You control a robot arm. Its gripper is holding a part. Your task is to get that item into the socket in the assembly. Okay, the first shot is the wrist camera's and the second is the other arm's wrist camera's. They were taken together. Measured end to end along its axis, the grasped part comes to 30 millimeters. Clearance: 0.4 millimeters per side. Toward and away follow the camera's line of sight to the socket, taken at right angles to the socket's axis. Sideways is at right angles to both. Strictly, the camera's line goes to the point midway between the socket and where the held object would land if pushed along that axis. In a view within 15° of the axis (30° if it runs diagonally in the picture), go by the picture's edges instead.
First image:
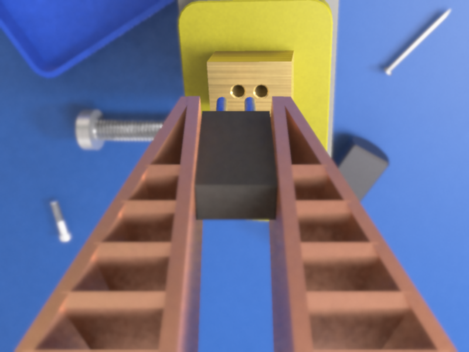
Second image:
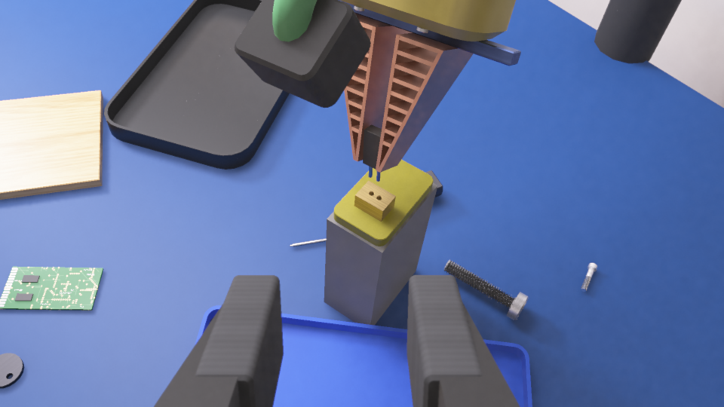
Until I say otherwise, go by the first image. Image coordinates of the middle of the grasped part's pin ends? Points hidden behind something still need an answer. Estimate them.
(235, 101)

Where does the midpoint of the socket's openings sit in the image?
(249, 91)

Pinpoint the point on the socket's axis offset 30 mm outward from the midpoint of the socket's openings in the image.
(226, 147)

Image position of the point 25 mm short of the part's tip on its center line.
(235, 183)

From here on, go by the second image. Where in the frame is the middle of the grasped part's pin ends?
(374, 178)

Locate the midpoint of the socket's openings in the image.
(375, 195)

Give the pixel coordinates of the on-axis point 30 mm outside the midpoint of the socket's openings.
(380, 158)

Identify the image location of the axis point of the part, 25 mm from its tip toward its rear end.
(376, 138)

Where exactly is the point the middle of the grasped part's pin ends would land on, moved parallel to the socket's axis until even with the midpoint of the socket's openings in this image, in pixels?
(371, 200)

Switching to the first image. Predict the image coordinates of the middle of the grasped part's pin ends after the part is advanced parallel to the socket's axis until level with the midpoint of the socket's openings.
(248, 73)

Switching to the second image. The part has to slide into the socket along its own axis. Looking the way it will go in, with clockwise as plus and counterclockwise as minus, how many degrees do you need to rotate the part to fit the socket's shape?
-3°

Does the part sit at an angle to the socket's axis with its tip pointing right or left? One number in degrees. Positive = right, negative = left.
3

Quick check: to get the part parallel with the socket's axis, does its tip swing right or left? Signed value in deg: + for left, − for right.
3

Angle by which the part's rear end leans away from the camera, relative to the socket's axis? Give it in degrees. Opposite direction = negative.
12

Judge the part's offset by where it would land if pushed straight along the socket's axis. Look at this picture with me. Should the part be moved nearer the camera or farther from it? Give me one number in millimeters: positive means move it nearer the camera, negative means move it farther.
-3.5 mm

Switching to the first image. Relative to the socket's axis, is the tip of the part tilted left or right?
Left

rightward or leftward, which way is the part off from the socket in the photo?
leftward

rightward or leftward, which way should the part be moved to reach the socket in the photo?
rightward
